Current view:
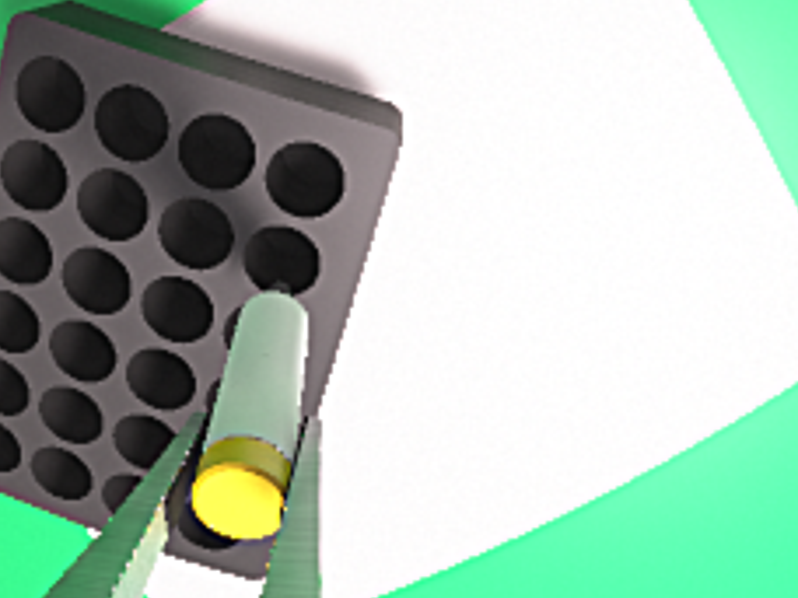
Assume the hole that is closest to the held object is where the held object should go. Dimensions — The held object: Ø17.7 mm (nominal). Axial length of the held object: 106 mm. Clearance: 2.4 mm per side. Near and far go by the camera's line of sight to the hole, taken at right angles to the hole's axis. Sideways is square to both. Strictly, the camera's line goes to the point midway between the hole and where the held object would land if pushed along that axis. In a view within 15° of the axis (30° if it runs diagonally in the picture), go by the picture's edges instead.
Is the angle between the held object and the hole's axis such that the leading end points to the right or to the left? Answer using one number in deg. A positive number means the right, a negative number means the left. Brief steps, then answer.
Leading end at (282, 280)
50 mm back along its center line: (266, 363)
If it were straight, that would be at (251, 362)
The difference has a component of 13.9 px to the right
At about 4.31 px/mm, that's 13.9 / 4.31 = 3.2 mm
Its tail end leans asin(3.2 / 50) = 4° that way, so its leading end points to the left
So: -4

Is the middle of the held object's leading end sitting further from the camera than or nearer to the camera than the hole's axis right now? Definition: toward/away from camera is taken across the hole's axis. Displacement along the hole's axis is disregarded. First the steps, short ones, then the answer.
Leading end at (282, 280), hole at (281, 261)
Gap along the axis ≈ 2.8 mm
Pushed straight in, it lands at (283, 277)
Its miss has a component of 13.7 px further from the camera
Scale that way ≈ 3.13 px/mm
Offset = 13.7 / 3.13 = 4.4 mm
So: further

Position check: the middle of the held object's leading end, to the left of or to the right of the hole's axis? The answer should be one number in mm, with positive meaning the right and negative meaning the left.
2.1

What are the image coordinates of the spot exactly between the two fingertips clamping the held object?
(259, 426)

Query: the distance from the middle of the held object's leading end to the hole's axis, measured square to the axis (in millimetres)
4.8
